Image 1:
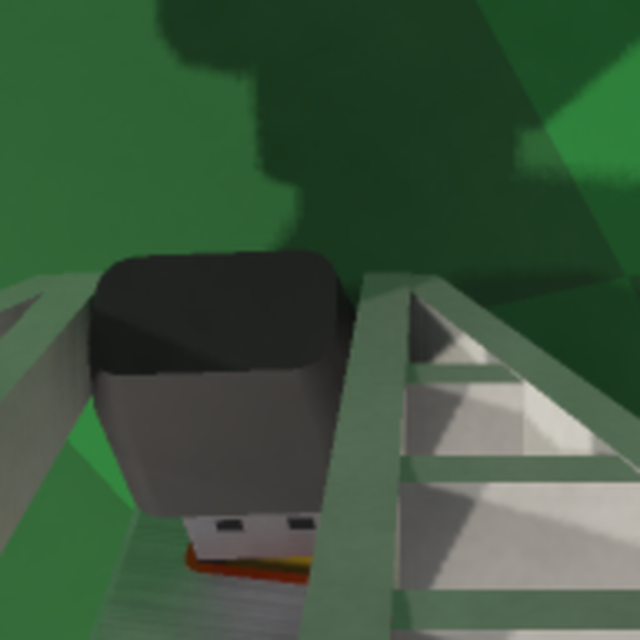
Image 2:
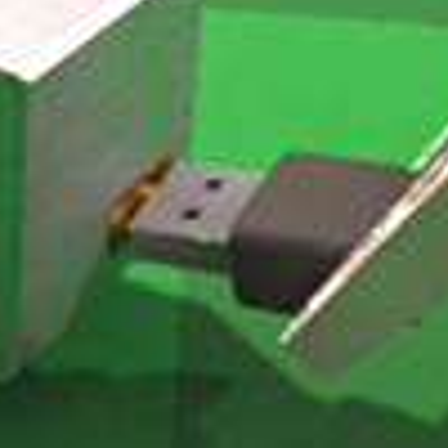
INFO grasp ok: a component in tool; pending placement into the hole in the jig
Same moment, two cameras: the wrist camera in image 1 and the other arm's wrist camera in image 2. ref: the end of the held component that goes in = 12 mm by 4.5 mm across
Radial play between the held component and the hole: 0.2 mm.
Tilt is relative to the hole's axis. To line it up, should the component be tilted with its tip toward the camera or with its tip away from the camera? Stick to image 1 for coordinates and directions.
Tilt it 8° with its tip toward the camera.

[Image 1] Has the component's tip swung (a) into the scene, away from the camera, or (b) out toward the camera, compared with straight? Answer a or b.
a

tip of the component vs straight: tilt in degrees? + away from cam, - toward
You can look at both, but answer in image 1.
+8°

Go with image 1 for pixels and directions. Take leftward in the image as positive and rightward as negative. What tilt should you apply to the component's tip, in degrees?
3°

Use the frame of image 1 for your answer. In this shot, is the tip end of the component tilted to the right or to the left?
It's tilted to the right.

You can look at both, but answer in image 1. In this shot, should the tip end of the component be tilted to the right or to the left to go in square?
It should be tilted to the left.

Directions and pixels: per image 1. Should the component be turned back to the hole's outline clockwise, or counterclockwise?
clockwise

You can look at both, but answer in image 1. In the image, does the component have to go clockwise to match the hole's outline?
Yes.
